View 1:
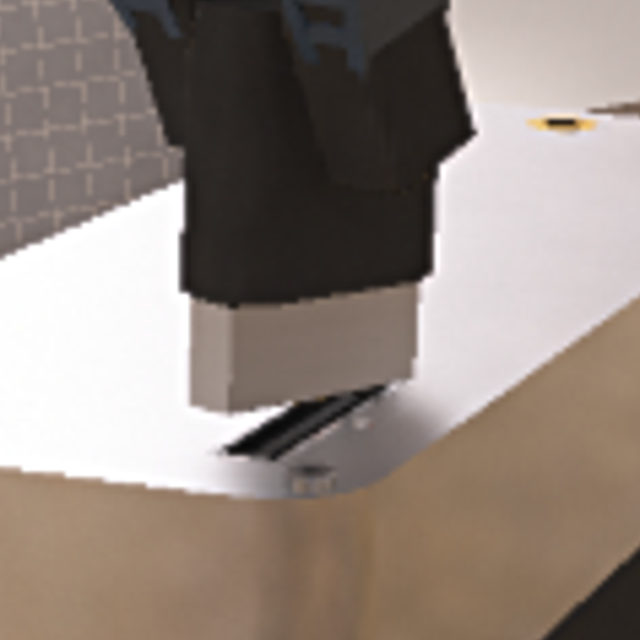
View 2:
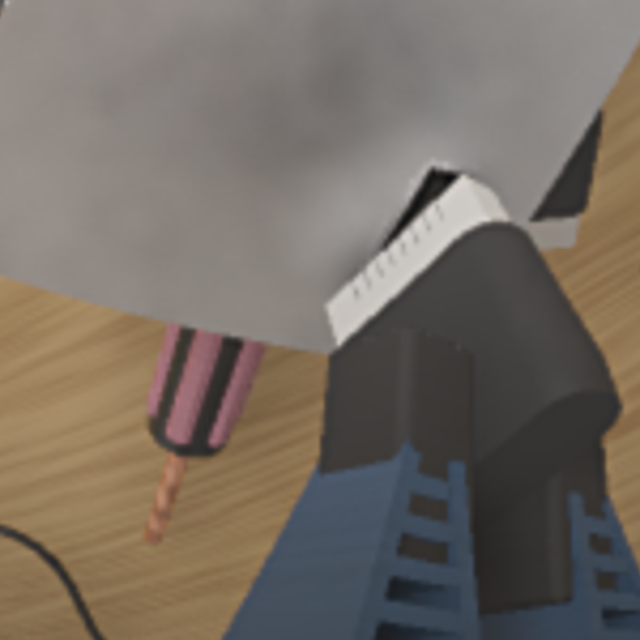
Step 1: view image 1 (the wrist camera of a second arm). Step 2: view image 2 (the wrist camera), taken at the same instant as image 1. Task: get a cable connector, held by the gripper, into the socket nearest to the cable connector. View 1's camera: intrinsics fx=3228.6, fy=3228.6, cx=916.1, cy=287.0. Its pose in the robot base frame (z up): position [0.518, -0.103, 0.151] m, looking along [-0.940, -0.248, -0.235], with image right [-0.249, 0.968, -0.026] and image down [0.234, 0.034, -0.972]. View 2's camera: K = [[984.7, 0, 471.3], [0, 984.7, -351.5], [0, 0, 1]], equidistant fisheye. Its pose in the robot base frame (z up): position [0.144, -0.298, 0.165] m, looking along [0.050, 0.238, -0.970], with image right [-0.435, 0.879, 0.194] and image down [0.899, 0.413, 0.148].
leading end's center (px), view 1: (304, 393)
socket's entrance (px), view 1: (307, 417)
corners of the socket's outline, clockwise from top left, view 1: (215, 453), (335, 378), (392, 385), (275, 460)
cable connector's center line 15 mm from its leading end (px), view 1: (310, 249)
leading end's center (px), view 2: (408, 250)
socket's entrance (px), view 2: (406, 244)
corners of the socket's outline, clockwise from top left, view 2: (430, 166), (473, 175), (386, 313), (344, 306)
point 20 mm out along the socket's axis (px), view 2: (441, 351)
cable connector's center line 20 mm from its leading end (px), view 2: (451, 351)
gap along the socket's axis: 2.3 mm
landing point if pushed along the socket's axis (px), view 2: (404, 239)
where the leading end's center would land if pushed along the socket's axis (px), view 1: (304, 414)
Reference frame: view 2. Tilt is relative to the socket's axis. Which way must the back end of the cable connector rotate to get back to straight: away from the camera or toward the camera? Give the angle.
Away from the camera, 3°
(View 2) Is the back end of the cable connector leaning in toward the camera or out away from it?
toward
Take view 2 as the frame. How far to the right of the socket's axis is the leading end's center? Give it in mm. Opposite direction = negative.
0.0
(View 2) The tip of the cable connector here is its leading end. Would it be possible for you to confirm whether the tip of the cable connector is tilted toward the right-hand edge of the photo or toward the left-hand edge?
It is tilted toward the left-hand edge.
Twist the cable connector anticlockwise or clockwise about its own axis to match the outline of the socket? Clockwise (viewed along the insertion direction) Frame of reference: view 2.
anticlockwise
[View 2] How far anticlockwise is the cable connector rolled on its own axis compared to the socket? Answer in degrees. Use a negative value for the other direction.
-19
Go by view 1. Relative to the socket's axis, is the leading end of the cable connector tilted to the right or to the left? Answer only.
left
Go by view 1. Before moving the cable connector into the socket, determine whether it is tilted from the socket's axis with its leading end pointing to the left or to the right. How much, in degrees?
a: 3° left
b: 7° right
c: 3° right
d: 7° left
a
